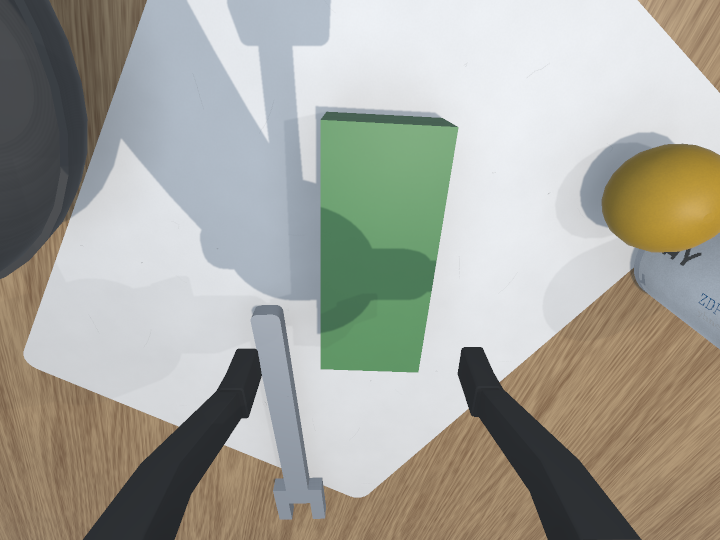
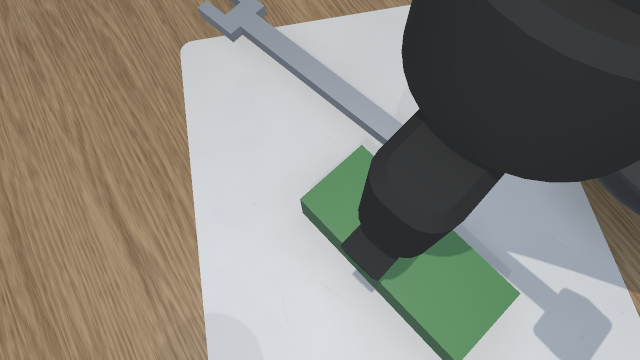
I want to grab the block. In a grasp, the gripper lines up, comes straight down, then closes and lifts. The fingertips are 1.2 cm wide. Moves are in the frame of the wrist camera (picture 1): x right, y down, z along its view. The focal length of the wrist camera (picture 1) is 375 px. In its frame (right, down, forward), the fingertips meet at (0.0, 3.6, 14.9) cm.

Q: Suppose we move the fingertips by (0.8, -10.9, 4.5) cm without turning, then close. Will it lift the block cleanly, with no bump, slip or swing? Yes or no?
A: Yes

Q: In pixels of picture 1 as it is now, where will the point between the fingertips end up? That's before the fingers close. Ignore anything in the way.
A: (375, 129)

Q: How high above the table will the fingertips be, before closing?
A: 1.0 cm
